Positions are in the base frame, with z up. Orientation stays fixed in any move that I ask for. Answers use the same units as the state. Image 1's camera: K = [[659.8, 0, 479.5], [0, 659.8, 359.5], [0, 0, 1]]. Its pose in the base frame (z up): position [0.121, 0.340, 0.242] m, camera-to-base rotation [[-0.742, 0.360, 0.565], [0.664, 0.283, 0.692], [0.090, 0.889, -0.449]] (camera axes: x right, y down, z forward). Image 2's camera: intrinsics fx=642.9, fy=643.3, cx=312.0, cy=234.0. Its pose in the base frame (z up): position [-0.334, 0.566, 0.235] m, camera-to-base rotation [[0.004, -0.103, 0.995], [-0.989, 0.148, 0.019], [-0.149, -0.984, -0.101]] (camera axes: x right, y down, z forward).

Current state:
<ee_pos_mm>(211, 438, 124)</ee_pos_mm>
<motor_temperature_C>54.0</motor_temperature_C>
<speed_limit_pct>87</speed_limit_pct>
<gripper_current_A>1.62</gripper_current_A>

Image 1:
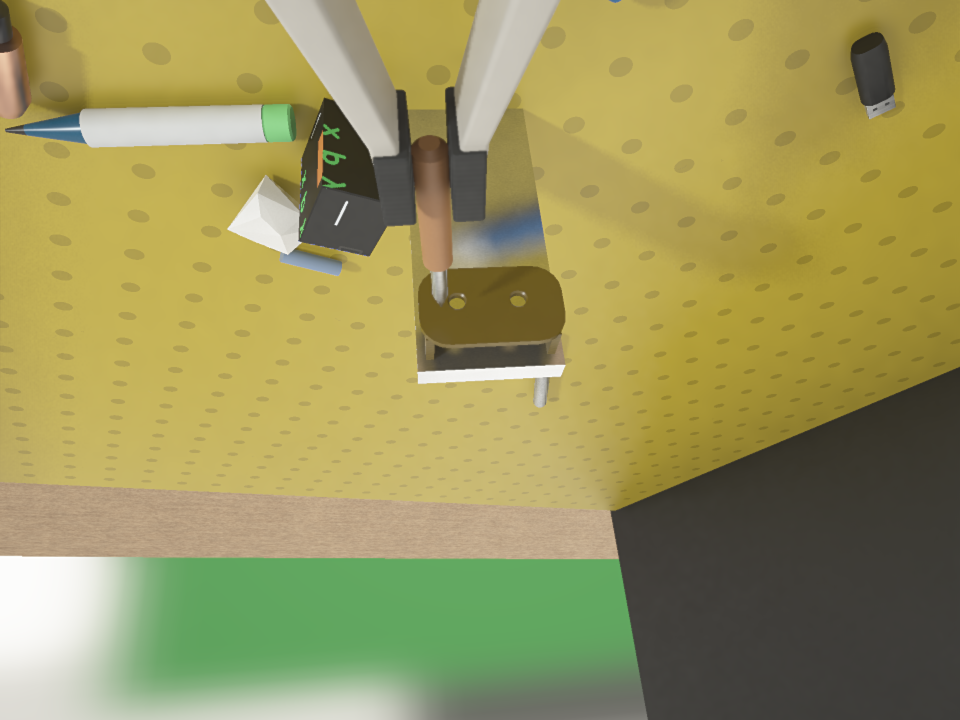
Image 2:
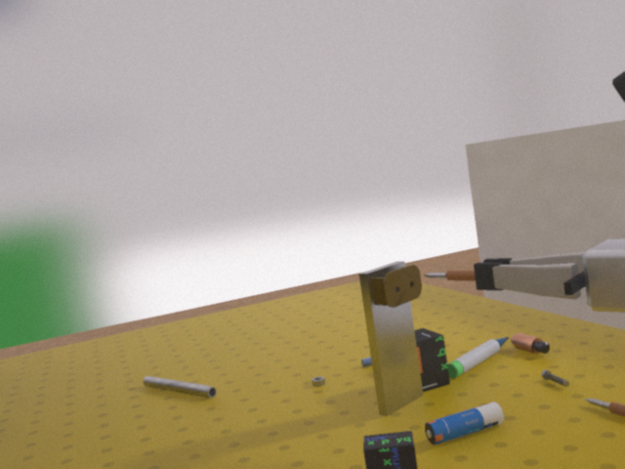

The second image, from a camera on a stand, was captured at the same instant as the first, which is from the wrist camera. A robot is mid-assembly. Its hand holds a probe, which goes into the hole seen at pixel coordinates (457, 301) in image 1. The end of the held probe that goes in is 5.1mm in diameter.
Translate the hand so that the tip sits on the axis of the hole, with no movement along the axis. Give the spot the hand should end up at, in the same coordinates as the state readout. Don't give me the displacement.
(207, 443, 117)

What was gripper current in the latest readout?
1.62 A
